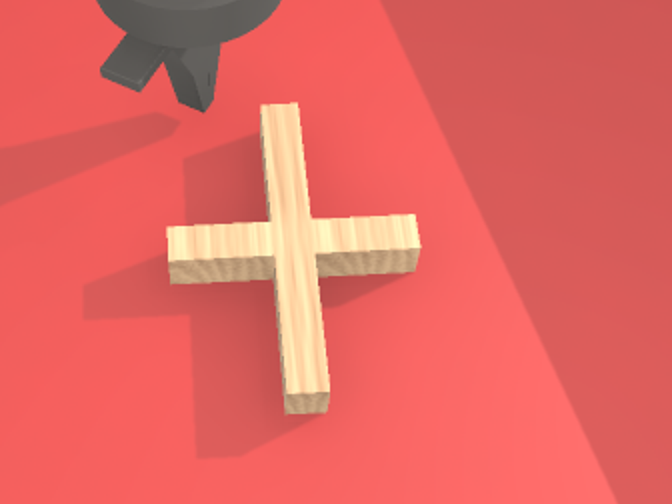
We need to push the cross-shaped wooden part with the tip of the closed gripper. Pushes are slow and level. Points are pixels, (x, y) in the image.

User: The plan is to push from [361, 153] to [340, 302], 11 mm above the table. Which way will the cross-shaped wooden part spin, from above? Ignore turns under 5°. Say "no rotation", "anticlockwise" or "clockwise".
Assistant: clockwise
